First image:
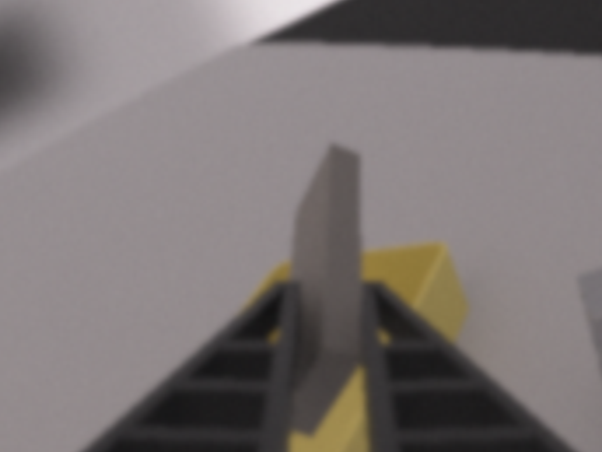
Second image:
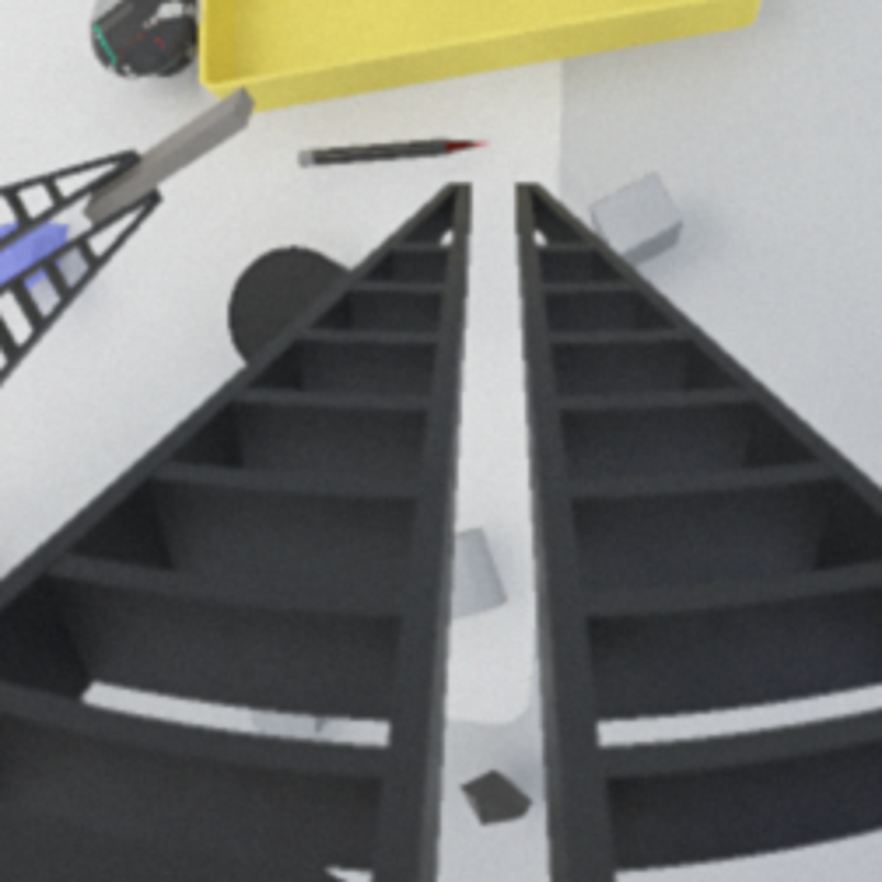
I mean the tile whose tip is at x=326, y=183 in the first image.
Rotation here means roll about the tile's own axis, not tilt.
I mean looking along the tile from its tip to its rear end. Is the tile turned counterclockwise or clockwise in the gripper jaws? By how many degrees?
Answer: Counterclockwise, 24°

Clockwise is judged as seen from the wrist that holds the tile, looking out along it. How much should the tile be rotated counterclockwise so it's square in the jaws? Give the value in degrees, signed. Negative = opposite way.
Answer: 24

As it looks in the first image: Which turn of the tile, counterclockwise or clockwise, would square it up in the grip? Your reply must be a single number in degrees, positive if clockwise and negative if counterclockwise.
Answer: -24

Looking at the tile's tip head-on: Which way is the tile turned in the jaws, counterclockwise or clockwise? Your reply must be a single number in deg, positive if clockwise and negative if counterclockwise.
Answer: -24
